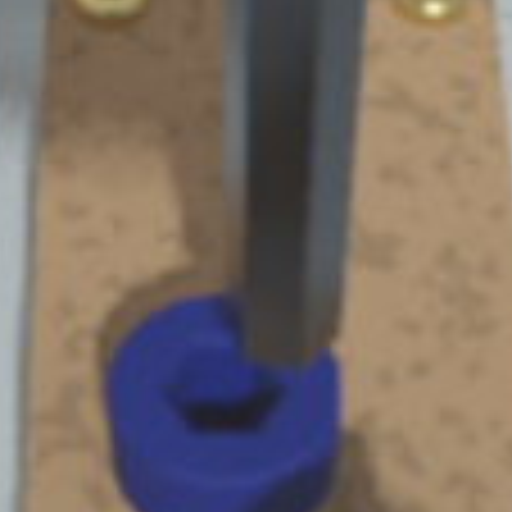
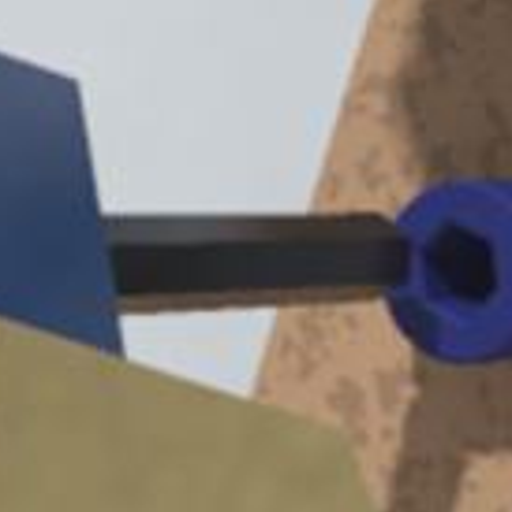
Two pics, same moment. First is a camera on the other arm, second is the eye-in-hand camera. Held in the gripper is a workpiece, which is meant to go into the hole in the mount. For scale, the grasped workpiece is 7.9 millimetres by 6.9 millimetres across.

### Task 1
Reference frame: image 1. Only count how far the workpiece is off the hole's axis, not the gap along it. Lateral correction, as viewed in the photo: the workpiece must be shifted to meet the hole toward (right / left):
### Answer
Left
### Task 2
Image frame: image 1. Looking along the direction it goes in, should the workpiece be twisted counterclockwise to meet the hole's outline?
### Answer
Yes.
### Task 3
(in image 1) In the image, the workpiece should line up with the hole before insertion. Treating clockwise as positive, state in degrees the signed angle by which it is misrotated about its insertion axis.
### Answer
+13°
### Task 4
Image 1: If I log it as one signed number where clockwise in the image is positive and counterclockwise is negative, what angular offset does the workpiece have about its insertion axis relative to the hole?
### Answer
13°
